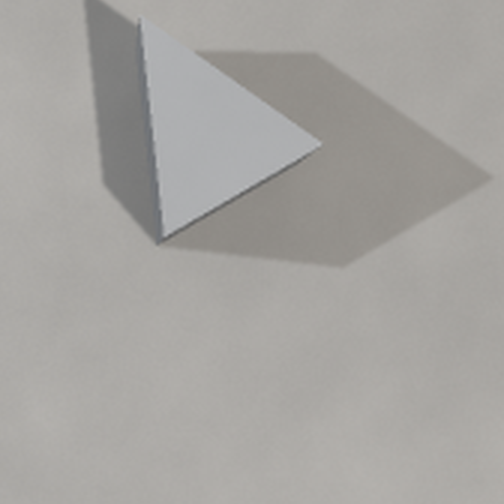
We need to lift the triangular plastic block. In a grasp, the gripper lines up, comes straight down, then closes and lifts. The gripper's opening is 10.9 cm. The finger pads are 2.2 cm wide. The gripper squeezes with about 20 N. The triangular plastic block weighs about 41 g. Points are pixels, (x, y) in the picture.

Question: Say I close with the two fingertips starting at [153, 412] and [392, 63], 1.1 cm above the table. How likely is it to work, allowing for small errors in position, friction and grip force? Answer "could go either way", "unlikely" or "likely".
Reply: could go either way
